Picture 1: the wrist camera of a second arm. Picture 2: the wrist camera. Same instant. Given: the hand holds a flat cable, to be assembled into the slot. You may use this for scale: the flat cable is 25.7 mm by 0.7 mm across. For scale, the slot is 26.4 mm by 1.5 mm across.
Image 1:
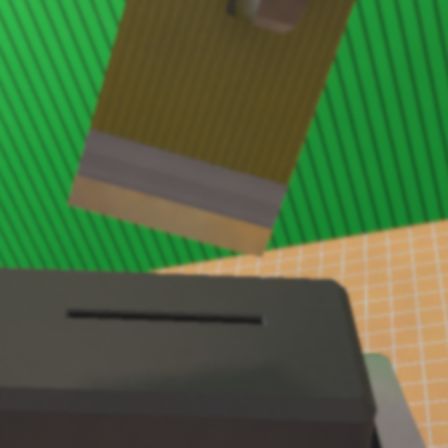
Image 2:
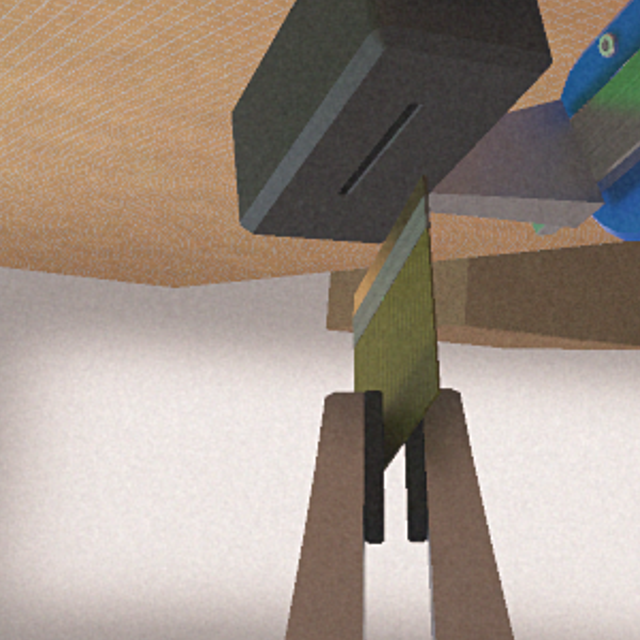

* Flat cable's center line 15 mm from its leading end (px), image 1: (202, 119)
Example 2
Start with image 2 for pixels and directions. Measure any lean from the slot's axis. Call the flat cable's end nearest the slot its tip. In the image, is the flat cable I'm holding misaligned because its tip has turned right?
Yes
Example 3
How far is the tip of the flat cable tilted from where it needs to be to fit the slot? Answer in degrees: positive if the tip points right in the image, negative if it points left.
+5°
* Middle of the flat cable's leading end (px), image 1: (166, 230)
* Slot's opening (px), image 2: (376, 153)
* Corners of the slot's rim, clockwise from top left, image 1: (68, 309), (262, 316), (263, 323), (67, 316)
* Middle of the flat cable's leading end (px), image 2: (388, 239)
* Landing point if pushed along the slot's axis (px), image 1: (163, 316)
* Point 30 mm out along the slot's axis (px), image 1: (171, 117)
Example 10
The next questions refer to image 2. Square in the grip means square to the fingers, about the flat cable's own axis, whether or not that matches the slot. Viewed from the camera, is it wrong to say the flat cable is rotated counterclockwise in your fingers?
Yes
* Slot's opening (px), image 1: (165, 316)
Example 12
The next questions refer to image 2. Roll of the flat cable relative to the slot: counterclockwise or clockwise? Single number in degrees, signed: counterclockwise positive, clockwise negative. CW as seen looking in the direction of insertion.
1
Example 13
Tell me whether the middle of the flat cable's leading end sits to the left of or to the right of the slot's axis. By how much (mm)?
Left, 0.1 mm
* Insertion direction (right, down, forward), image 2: [-0.15, -0.87, 0.47]
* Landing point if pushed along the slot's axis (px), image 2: (375, 154)
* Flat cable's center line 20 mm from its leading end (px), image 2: (391, 349)
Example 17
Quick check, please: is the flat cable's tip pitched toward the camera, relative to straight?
No
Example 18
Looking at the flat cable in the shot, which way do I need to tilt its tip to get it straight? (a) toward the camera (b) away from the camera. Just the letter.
a
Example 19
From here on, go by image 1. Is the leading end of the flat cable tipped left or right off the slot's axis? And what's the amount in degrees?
Left, 16°
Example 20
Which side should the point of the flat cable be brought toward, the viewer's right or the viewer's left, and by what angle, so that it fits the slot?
The viewer's right, 16°
